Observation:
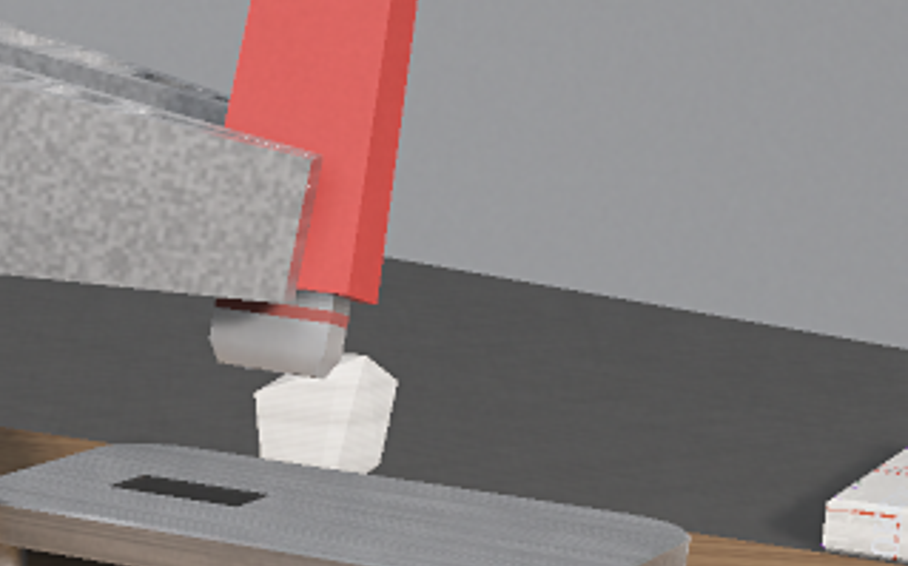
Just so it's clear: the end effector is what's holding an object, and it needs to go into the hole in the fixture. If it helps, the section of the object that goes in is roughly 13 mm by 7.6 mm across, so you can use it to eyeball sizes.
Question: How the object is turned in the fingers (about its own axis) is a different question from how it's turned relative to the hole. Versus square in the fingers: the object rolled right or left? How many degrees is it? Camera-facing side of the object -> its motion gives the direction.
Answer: 0°
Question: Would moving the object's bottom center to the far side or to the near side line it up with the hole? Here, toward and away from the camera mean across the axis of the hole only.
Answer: far side
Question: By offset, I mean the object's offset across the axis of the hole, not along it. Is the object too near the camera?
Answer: Yes
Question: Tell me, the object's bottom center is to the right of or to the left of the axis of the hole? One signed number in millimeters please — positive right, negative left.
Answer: 7.8
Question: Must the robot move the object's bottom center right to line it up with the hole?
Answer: no
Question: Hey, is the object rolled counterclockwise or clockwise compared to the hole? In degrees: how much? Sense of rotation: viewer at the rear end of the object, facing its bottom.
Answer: counterclockwise, 6°
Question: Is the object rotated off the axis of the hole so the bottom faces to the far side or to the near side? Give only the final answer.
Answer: near side
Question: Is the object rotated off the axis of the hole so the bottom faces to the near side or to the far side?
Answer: near side
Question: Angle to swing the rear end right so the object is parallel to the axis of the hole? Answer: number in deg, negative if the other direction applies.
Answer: -4
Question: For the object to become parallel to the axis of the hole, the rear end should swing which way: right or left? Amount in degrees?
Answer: left, 4°
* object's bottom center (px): [271, 371]
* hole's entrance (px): [189, 490]
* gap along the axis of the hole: 14.8 mm
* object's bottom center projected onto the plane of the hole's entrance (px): [259, 501]
